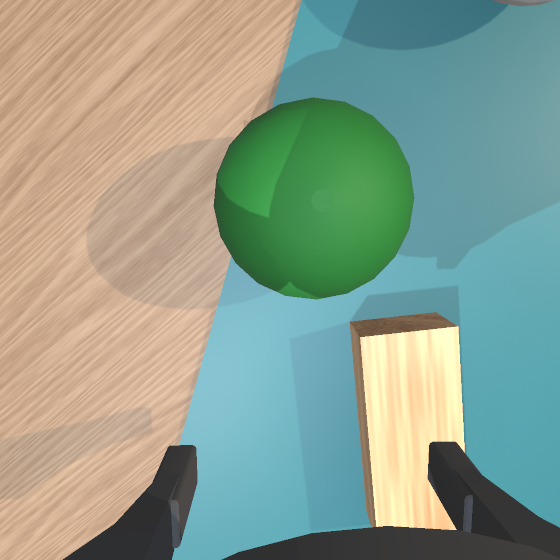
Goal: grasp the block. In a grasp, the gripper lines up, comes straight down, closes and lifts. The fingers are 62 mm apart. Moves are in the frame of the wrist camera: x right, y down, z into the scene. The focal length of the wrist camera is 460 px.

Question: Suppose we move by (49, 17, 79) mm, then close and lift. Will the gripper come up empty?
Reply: No
